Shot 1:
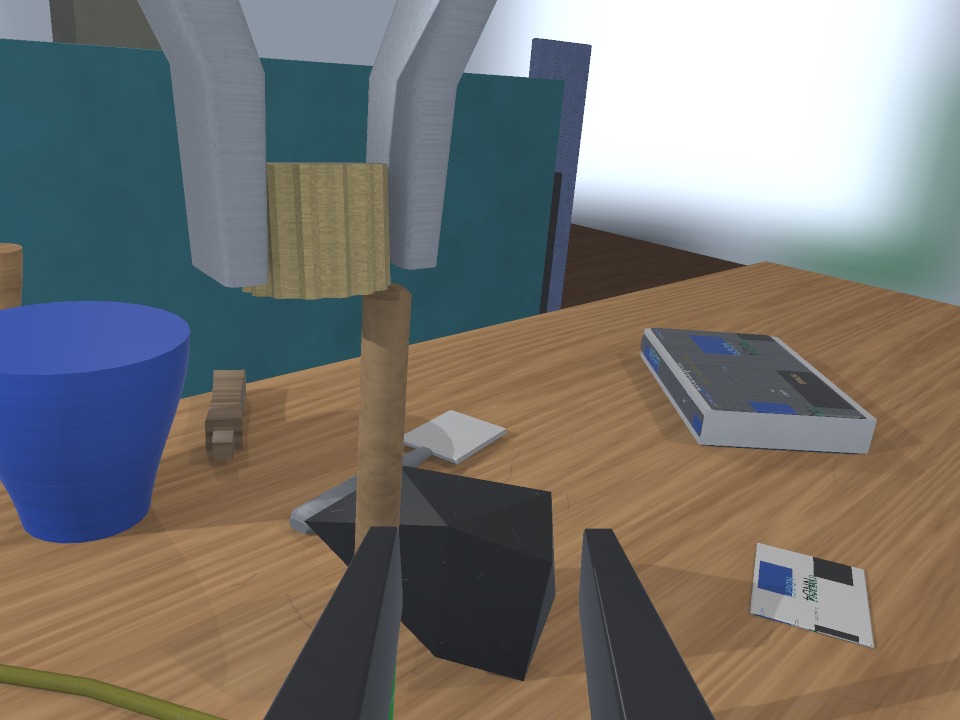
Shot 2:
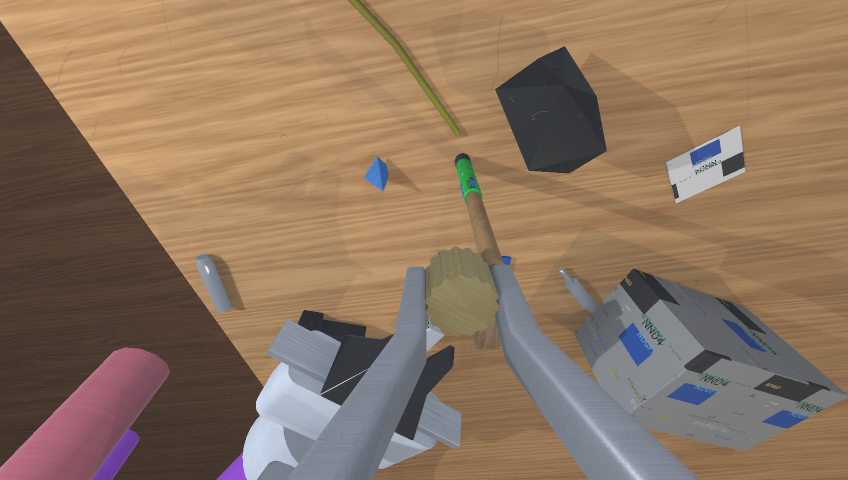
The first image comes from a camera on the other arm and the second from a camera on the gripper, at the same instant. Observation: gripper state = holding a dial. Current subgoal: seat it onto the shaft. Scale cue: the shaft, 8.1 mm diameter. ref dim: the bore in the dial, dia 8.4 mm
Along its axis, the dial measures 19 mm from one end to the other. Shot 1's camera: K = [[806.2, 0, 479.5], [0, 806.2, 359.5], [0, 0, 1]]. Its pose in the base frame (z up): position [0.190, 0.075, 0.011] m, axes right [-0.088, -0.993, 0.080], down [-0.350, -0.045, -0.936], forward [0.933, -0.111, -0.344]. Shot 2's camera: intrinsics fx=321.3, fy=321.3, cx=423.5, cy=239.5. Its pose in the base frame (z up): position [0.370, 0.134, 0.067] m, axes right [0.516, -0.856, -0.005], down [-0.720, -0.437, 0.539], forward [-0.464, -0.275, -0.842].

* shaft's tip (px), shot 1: (387, 287)
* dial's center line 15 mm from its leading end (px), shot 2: (461, 300)
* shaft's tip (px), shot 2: (493, 270)
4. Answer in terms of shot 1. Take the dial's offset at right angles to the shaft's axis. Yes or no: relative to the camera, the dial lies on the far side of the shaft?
No
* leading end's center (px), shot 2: (457, 274)
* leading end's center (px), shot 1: (317, 286)
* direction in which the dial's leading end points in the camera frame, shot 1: [0.00, 0.97, 0.25]
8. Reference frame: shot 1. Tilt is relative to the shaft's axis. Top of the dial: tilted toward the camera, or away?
Away
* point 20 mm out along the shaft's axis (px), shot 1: (392, 165)
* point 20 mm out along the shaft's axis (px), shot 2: (505, 310)
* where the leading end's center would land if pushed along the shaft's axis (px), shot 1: (317, 296)
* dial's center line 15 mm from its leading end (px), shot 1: (312, 189)
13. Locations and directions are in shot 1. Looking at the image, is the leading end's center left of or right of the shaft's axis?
left
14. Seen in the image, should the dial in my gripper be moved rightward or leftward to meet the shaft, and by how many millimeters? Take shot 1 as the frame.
Rightward, 11 mm
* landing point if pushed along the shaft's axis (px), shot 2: (456, 272)
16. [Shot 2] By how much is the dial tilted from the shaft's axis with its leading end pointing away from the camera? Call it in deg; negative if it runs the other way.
7
